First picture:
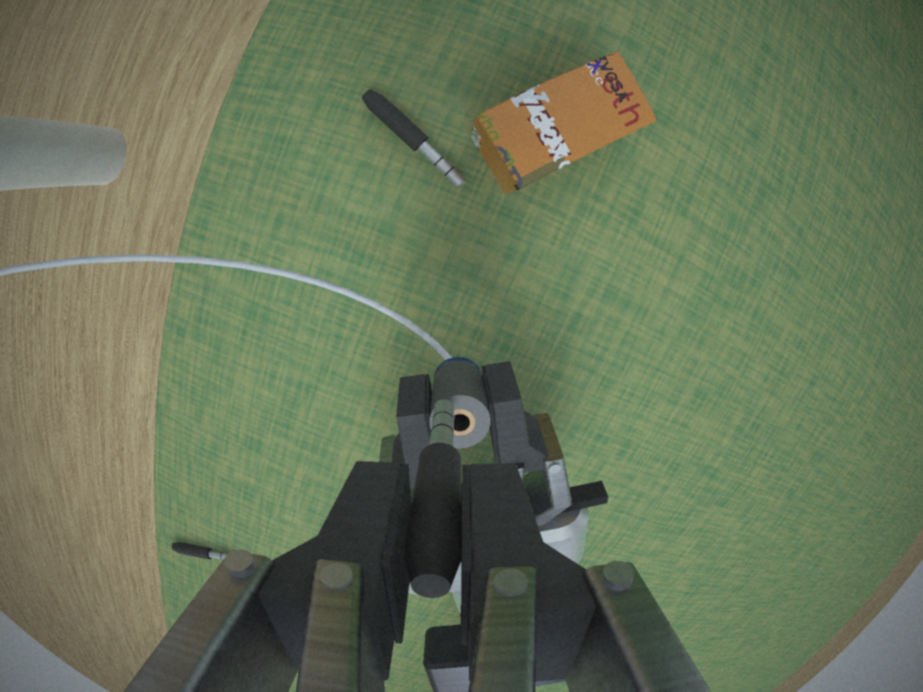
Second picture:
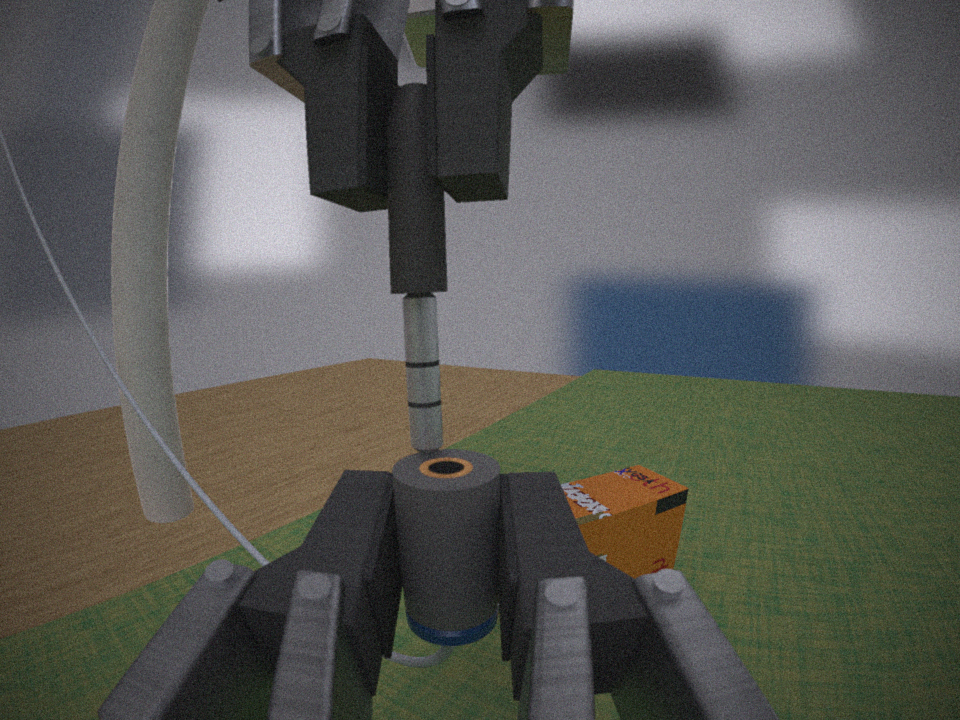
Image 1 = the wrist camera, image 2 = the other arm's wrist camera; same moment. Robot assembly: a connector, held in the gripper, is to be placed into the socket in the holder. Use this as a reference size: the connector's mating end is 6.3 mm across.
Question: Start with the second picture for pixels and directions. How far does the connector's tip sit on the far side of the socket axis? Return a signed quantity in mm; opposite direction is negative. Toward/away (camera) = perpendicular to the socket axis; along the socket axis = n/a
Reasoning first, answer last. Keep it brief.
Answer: The second picture: tip at (427, 448), socket at (446, 467)
The first picture: tip at (444, 407), socket at (460, 422)
Let g be the gap along the axis, d the offset away from the second picture's camera, and s the offset to the right in the second picture
s ≈ -3.4 mm
In the second picture it looks 3.8 mm out along the axis: 0.92 g + 0.38 d + 0.01 s = 3.8
In the first picture it looks -5.1 mm out along the axis: 0.48 g - 0.86 d - 0.17 s = -5.1
Solving: g = 1.2 mm, d = 7.3 mm
Answer: 7.3

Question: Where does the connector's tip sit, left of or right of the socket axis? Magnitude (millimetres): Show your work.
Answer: Tip at (427, 448), socket at (446, 467)
Gap along the axis ≈ 1.1 mm
Pushed straight in, it lands at (427, 454)
Its miss has a component of 17.8 px left
Scale that way ≈ 5.32 px/mm
Offset = 17.8 / 5.32 = 3.3 mm
Answer: left, 3.3 mm

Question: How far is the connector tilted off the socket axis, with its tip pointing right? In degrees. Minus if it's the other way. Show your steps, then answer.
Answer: Tip at (427, 448)
50 mm back along its center line: (415, 186)
If it were straight, that would be at (421, 186)
The difference has a component of 6.1 px left
At about 5.38 px/mm, that's 6.1 / 5.38 = 1.1 mm
Its tail end leans asin(1.1 / 50) = 1° that way, so its tip points right
Answer: 1

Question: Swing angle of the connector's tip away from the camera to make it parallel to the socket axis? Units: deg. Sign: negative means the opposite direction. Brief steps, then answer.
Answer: Tip at (427, 448)
50 mm back along its center line: (415, 186)
If it were straight, that would be at (421, 186)
The difference has a component of 0.5 px away from the camera
At about 1.27 px/mm, that's 0.5 / 1.27 = 0.4 mm
Its tail end leans asin(0.4 / 50) = 0° that way
Answer: 0
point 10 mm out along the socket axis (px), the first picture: (460, 438)
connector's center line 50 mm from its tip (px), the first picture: (436, 512)
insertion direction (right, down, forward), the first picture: [-0.01, -0.31, 0.95]
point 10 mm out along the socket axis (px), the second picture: (444, 414)
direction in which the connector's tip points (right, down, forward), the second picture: [0.03, 0.99, 0.14]
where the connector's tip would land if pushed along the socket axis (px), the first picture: (444, 405)
